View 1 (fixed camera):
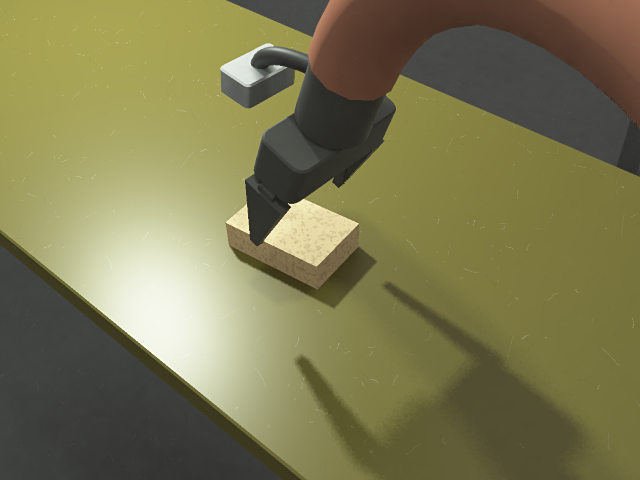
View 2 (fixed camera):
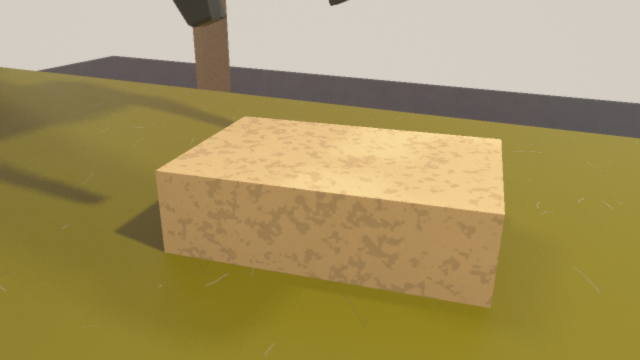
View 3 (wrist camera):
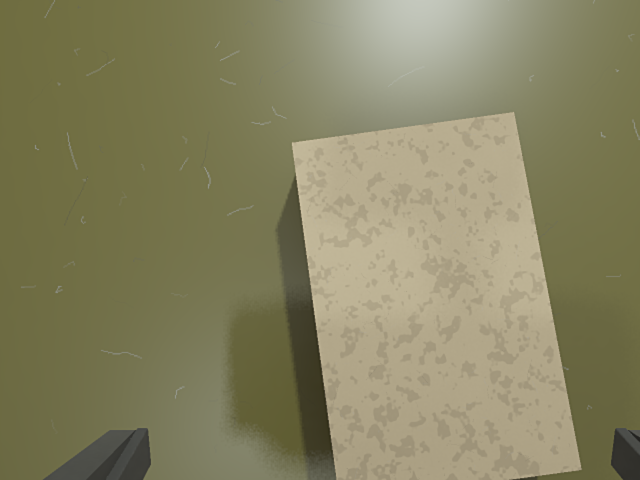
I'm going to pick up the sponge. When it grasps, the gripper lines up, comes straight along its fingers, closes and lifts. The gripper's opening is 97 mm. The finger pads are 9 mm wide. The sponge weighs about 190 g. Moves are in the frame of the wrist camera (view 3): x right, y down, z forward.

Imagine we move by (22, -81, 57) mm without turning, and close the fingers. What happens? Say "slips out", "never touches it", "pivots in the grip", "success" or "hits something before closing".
slips out

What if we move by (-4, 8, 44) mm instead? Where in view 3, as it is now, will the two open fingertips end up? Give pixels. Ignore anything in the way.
(183, 416) and (515, 416)

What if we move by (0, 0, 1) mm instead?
(152, 442) and (607, 443)

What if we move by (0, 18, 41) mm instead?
(194, 454) and (534, 454)

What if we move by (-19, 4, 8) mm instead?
(77, 450) and (508, 451)

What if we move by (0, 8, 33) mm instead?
(188, 430) and (545, 430)
